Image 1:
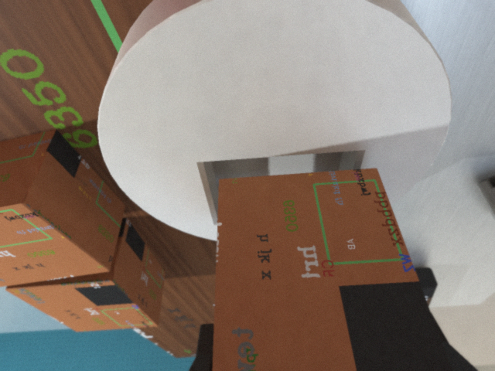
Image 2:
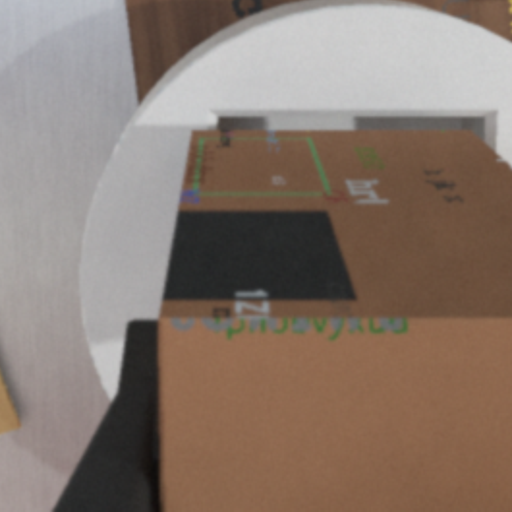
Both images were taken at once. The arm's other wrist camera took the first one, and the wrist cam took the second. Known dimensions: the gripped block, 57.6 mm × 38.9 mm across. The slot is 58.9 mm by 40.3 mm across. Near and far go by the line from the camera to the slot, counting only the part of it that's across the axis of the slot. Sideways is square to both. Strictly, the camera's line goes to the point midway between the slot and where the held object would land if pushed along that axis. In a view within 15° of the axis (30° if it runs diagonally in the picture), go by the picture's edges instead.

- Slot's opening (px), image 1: (280, 192)
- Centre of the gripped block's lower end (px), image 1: (295, 204)
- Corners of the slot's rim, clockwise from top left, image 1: (202, 165), (359, 154), (343, 214), (217, 222)
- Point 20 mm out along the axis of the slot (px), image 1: (284, 233)
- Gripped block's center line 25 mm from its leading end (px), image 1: (303, 259)
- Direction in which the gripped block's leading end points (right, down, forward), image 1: [-0.03, -0.76, 0.65]
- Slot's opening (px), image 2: (350, 208)
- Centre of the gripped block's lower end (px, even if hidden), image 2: (329, 219)
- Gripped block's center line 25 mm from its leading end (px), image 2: (347, 274)
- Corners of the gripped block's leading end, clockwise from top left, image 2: (194, 131), (467, 131), (459, 303), (195, 303)
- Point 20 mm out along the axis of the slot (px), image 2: (367, 245)
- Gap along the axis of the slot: 6.6 mm
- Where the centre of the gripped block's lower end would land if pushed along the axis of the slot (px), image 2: (325, 207)
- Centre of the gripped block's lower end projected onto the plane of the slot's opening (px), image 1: (293, 191)
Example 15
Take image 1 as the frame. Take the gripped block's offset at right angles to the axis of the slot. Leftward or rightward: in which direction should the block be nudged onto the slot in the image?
Leftward
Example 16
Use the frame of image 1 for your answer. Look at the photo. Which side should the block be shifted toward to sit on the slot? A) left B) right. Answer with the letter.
A
